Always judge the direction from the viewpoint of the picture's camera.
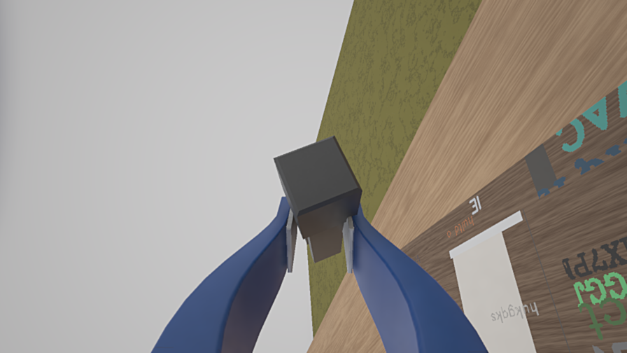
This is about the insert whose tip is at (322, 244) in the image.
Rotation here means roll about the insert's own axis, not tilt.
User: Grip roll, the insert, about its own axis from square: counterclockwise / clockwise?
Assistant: Counterclockwise
